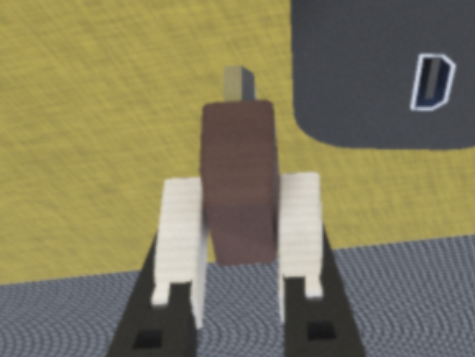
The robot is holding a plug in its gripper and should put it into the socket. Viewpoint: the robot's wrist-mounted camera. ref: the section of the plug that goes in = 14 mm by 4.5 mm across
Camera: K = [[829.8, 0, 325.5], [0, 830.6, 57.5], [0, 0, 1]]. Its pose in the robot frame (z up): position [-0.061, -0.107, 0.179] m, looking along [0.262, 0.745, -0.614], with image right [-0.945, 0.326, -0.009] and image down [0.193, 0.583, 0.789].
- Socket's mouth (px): (433, 83)
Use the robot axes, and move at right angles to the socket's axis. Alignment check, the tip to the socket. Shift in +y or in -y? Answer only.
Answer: +y
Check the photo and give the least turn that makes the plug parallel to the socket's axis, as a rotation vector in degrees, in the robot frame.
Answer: [-5, 7, 0]
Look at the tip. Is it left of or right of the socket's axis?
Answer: Left
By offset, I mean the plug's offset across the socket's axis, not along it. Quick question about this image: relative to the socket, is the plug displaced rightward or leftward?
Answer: It's displaced leftward.
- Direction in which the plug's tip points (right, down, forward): [-0.07, -0.71, 0.71]
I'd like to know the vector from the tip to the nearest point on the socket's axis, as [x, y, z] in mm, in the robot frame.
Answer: [-28.7, 12.7, 0.0]
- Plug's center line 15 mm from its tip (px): (242, 169)
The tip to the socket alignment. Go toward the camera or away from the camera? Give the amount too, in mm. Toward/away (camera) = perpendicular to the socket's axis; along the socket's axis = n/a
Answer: Away, 3 mm
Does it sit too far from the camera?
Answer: No.
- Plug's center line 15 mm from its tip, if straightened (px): (235, 176)
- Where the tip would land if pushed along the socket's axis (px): (244, 72)
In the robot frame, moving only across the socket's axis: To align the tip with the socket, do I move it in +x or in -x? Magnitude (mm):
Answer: -x, 29 mm
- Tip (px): (242, 94)
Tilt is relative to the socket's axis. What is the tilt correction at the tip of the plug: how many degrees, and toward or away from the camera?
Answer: 7° toward the camera
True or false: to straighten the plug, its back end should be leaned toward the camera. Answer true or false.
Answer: false
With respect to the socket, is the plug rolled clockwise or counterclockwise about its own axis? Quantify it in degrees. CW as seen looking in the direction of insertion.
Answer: Counterclockwise, 1°
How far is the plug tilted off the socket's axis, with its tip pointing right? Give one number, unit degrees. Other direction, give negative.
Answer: -5
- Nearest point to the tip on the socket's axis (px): (434, 105)
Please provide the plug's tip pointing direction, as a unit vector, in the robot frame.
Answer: [0.11, 0.09, -0.99]
